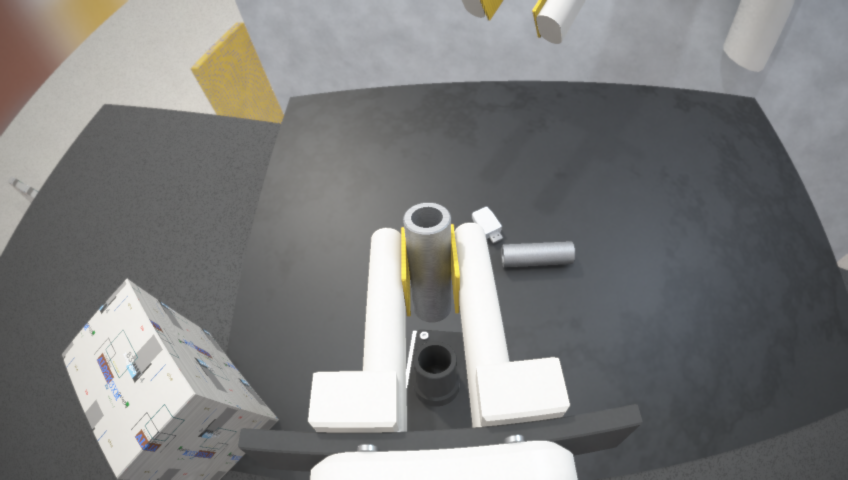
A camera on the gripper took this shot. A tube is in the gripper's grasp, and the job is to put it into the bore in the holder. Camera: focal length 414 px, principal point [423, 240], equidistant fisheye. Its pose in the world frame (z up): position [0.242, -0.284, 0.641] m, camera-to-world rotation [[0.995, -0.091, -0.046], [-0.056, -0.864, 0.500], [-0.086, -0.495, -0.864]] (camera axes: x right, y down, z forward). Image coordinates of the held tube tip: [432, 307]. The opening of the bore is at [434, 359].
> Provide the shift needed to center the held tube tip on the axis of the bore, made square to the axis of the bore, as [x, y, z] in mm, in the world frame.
[-0.4, 0.0, 0.0]

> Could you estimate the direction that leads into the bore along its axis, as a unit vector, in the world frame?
[-0.04, -0.27, -0.96]
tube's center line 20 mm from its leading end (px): [430, 274]
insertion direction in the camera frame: [0.05, 0.71, 0.70]
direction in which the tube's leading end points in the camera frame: [0.05, 0.71, 0.70]
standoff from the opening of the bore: 43.5 mm
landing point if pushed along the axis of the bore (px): [435, 359]
